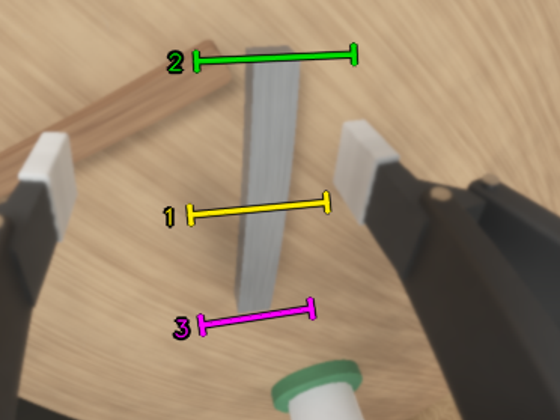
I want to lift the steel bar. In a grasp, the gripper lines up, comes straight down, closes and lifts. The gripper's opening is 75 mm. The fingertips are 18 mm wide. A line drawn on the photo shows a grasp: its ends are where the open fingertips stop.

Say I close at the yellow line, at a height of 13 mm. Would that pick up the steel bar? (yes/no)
yes
